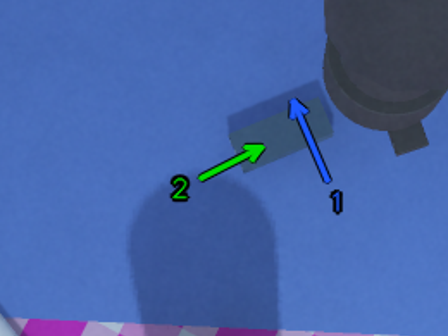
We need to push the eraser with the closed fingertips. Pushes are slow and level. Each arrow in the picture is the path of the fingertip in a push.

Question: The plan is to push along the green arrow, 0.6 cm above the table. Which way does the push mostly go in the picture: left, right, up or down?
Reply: right

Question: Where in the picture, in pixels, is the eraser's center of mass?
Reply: [280, 135]

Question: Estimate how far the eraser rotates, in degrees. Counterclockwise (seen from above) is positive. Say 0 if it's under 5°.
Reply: 0
